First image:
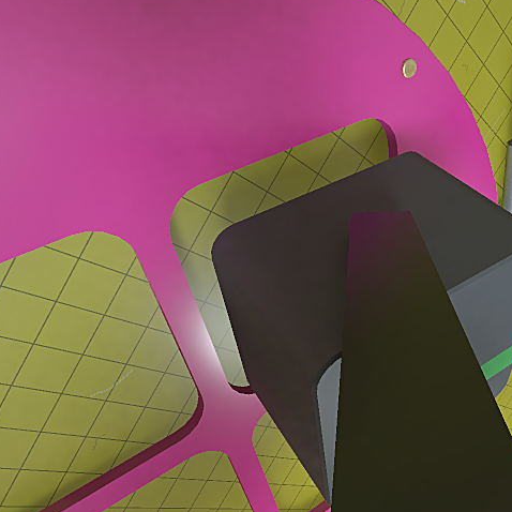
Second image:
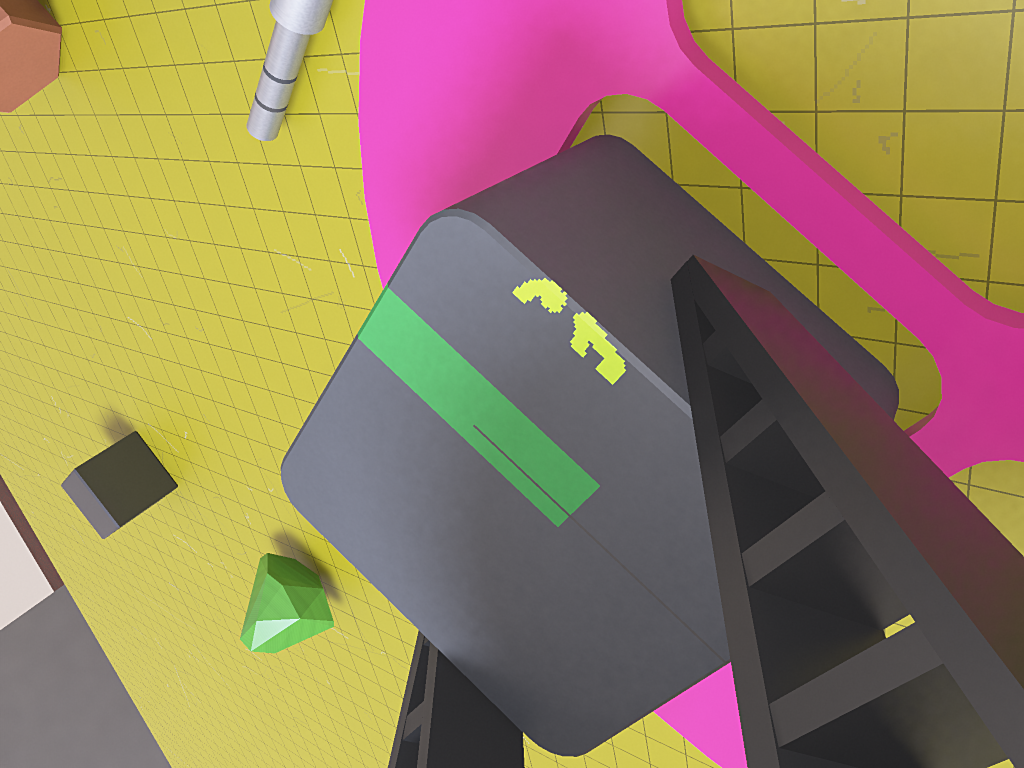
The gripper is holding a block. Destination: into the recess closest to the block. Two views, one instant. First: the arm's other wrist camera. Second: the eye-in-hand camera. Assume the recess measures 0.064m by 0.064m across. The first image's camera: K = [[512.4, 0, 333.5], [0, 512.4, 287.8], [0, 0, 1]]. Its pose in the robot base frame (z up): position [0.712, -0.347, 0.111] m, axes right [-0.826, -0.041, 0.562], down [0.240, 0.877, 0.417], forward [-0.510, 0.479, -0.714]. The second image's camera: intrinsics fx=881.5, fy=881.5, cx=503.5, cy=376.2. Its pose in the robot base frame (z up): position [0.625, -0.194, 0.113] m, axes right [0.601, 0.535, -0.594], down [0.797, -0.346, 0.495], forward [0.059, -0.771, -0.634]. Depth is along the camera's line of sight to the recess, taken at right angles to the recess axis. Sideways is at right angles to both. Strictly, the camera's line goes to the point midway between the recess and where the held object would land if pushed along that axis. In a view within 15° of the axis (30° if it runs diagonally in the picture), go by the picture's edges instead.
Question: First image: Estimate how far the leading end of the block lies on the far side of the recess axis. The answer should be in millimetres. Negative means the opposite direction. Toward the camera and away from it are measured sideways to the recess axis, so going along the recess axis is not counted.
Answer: 0
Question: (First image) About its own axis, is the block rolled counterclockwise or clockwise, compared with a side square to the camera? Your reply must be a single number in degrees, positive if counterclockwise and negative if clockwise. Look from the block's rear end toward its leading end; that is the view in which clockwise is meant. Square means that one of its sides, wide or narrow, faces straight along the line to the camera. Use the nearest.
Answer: -27
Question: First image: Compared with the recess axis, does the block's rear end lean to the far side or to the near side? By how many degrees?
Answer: 8 degrees to the far side
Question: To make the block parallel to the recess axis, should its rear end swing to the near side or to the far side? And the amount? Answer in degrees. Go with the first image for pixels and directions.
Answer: 8 degrees to the near side
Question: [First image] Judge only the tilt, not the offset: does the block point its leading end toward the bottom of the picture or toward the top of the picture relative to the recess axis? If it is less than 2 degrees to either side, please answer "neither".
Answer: up
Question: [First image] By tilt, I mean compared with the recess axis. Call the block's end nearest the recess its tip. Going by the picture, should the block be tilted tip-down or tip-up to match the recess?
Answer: tip-down
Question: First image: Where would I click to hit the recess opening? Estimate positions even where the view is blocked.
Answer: [312, 264]
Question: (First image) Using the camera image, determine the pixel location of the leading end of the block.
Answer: [329, 277]
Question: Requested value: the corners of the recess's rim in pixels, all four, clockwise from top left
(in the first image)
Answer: [155, 201], [393, 107], [410, 303], [237, 406]
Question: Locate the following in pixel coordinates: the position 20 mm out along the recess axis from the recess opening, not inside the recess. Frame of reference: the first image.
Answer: [356, 296]
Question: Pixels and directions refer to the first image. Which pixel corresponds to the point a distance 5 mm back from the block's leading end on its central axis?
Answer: [340, 288]
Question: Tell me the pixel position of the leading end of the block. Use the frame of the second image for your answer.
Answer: [635, 380]
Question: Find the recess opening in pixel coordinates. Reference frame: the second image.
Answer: [662, 354]
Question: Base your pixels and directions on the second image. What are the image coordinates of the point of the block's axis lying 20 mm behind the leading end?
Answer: [580, 441]
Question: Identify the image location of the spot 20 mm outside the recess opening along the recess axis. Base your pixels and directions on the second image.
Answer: [595, 421]
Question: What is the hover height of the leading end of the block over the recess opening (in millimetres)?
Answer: 8
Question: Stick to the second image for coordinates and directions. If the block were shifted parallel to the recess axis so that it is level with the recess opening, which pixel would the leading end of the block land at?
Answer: [661, 354]
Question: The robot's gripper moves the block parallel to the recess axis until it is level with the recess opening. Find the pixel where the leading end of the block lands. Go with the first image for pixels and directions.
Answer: [312, 264]
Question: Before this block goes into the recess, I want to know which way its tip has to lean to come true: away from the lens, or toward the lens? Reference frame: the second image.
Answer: Toward the lens
